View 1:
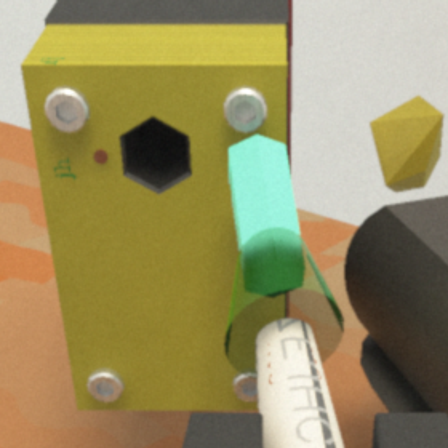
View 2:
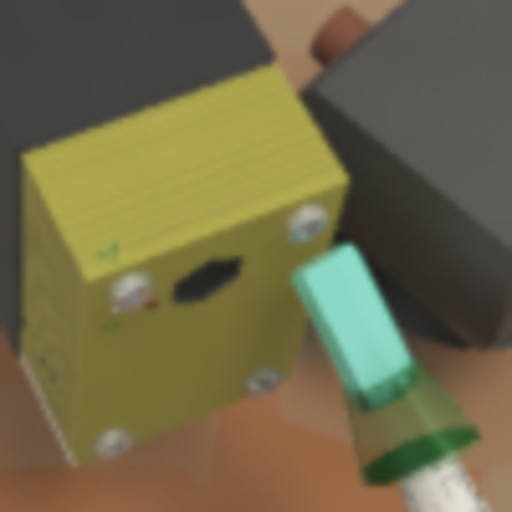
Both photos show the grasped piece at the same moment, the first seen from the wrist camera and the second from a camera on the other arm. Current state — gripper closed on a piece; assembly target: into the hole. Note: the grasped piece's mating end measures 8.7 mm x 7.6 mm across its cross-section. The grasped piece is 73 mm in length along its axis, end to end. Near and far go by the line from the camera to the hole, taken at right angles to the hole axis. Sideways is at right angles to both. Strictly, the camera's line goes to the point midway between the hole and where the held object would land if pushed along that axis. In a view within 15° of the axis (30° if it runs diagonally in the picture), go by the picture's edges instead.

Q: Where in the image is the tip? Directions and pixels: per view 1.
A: [255, 156]
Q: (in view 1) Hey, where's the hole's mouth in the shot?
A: [156, 156]
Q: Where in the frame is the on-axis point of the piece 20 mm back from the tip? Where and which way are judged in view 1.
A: [275, 282]
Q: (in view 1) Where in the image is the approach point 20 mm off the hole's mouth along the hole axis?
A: [140, 219]
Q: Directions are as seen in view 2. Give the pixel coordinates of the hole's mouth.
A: [206, 281]
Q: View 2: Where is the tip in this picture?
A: [320, 259]
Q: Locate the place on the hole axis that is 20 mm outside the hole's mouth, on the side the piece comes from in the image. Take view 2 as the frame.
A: [280, 415]
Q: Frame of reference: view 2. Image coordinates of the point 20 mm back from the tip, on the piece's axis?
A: [391, 400]
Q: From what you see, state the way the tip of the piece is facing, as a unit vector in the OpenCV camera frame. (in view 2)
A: [-0.46, -0.89, 0.04]
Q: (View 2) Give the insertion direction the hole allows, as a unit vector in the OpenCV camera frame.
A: [-0.39, -0.76, 0.53]
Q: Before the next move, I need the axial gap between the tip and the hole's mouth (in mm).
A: 3.7
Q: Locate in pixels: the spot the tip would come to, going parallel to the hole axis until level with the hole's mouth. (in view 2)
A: [306, 236]
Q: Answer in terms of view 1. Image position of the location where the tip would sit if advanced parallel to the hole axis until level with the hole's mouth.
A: [256, 146]
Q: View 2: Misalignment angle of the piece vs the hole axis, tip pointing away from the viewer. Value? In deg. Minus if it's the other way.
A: -30
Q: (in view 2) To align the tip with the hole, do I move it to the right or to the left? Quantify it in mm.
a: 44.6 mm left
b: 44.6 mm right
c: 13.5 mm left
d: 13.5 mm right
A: c
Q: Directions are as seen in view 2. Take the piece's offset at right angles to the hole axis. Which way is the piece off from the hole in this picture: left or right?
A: right
